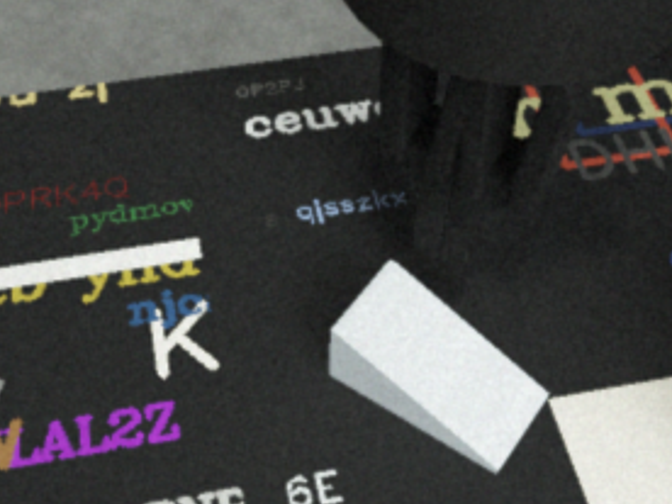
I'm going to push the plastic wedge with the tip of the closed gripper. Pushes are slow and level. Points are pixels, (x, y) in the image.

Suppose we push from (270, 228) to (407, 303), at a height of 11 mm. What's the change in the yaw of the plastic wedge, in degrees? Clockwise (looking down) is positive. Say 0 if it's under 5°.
13
